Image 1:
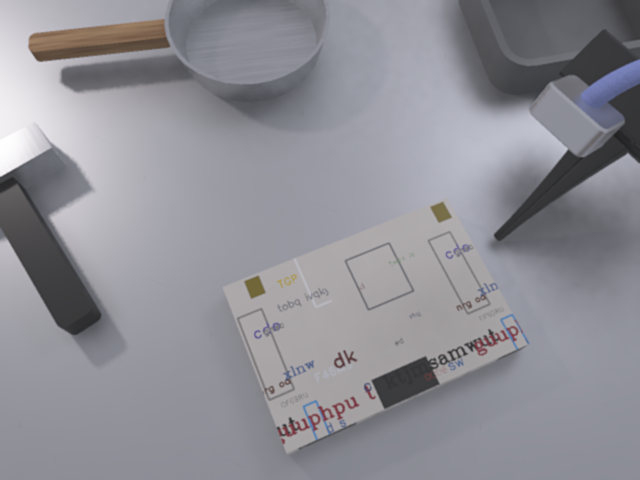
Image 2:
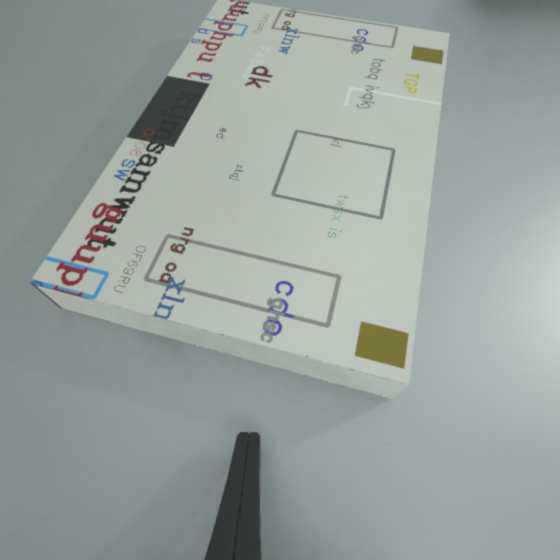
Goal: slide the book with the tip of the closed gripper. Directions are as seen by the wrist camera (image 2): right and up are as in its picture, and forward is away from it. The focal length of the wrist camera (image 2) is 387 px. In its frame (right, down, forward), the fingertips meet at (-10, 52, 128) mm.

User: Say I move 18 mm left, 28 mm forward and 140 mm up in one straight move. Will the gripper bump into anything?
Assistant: Yes

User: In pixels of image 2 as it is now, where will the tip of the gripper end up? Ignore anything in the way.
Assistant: (210, 62)
